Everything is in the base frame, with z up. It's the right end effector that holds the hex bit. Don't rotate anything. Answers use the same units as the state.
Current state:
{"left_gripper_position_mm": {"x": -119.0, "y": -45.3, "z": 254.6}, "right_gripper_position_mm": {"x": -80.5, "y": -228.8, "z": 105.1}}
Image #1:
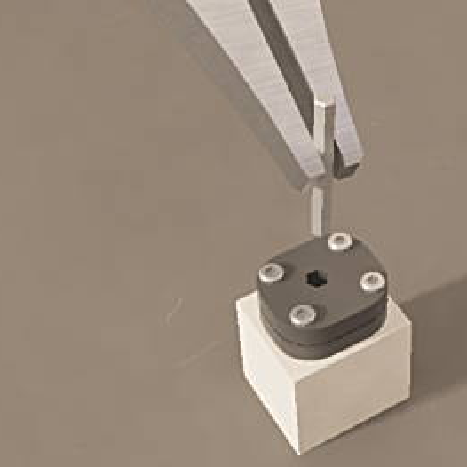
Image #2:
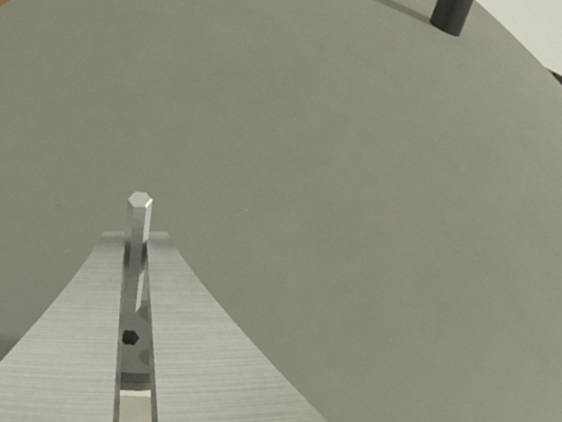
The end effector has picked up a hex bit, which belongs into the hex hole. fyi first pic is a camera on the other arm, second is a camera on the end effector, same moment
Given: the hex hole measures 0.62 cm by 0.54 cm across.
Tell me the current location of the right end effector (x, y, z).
{"x": -80.5, "y": -228.8, "z": 105.1}
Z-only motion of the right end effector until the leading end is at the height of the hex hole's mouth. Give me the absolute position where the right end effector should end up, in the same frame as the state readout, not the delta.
{"x": -80.5, "y": -228.8, "z": 88.2}
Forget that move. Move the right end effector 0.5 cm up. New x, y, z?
{"x": -80.5, "y": -228.8, "z": 110.1}
